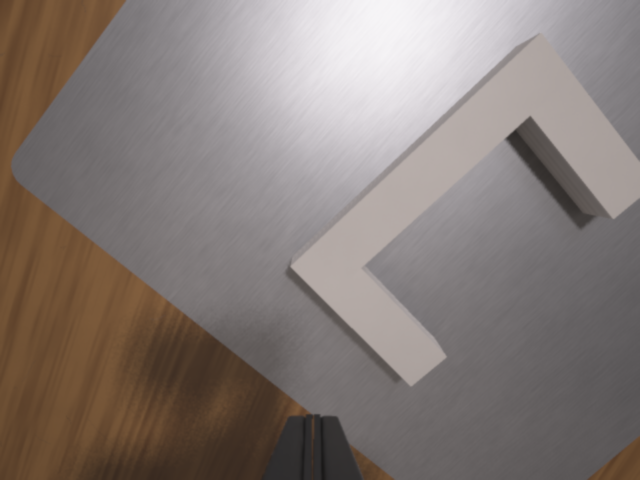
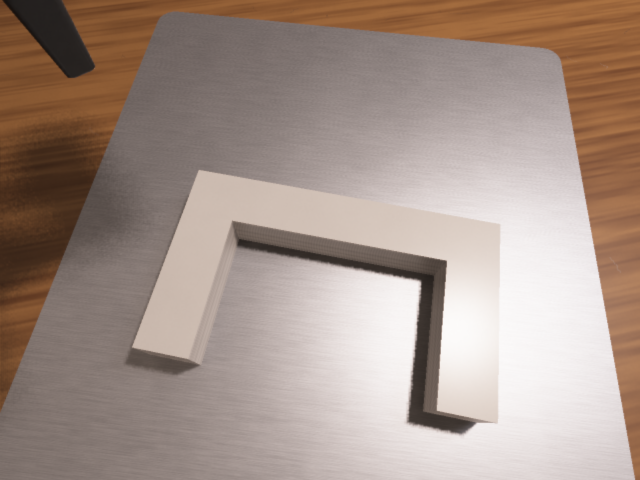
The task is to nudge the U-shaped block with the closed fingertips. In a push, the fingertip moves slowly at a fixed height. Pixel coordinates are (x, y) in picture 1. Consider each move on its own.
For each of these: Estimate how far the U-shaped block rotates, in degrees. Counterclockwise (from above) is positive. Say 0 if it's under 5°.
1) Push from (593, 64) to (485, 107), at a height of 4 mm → 12
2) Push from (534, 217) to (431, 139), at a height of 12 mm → 16
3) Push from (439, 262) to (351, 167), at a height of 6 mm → -25
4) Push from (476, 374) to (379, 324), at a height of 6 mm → -18
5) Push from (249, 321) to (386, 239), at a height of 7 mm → 0
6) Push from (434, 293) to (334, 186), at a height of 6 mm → -24
